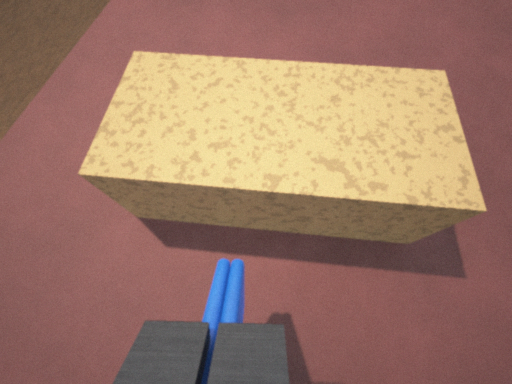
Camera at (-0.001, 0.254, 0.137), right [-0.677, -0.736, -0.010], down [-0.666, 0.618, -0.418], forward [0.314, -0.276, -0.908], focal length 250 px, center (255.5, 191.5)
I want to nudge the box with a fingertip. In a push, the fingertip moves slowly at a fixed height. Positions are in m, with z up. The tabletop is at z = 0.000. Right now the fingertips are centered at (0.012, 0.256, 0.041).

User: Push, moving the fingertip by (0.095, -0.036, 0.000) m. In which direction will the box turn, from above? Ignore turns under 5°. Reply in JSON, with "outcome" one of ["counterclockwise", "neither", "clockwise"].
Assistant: {"outcome": "clockwise"}

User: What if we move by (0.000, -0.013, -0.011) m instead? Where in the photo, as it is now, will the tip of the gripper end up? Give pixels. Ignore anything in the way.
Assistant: (257, 263)

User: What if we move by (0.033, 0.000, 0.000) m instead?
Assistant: (178, 219)

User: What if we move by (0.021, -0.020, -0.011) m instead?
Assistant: (238, 218)
